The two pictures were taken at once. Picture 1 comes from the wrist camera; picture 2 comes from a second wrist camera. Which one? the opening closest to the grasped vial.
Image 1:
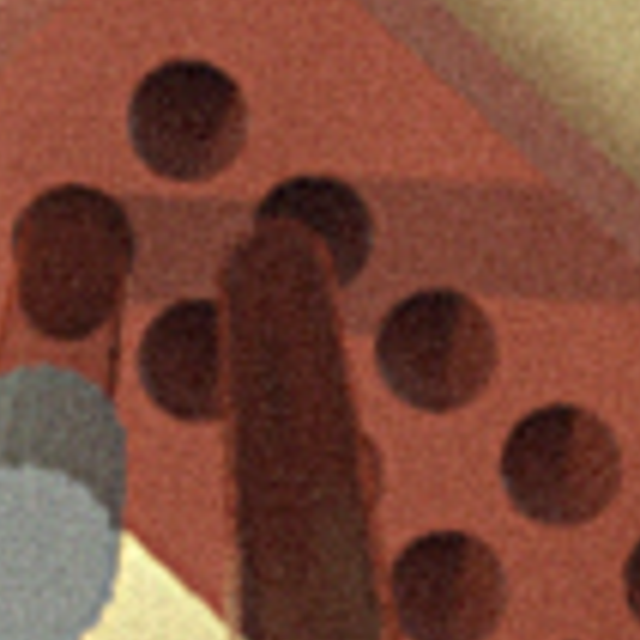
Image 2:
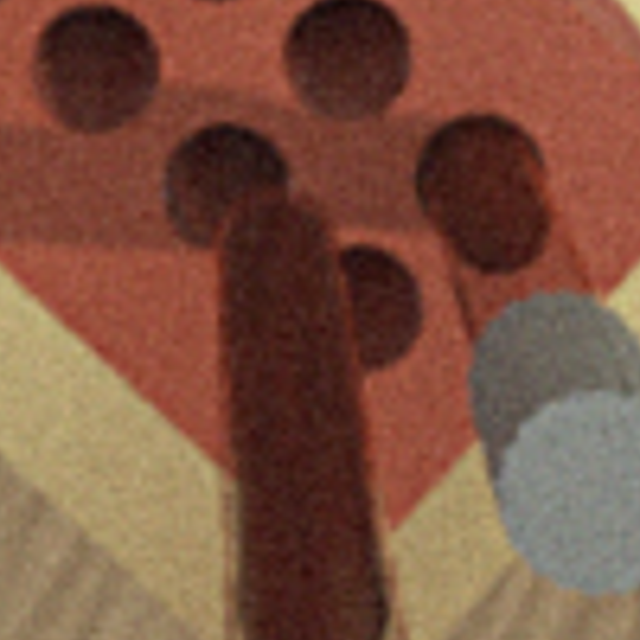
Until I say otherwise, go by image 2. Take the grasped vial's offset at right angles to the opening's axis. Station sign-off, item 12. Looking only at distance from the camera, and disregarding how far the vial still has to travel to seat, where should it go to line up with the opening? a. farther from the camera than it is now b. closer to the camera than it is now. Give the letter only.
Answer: b

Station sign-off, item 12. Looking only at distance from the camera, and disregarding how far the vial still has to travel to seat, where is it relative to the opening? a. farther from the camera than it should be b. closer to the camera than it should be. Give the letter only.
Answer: a

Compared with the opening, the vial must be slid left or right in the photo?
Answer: Left

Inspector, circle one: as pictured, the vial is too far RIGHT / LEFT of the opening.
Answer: Right

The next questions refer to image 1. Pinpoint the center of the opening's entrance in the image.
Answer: (312, 235)

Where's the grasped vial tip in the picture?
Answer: (274, 270)

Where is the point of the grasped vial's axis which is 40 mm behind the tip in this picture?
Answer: (304, 549)

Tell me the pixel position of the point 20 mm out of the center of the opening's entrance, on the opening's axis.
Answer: (329, 341)

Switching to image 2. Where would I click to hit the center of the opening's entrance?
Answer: (227, 188)

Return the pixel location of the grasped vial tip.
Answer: (276, 242)

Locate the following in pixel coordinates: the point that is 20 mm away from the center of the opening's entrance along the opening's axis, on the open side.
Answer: (232, 297)

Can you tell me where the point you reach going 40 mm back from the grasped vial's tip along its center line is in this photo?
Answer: (306, 534)

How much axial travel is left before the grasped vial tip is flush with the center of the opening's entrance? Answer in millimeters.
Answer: 8.9 mm

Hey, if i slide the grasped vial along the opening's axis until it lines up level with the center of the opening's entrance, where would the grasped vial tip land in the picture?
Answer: (271, 197)

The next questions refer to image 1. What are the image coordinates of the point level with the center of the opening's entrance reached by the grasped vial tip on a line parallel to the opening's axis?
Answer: (270, 227)

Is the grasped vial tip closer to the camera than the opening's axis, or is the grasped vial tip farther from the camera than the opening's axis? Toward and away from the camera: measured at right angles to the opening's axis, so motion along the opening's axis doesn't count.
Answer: Closer

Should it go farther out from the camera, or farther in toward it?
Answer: Farther out from the camera, 1.4 mm.
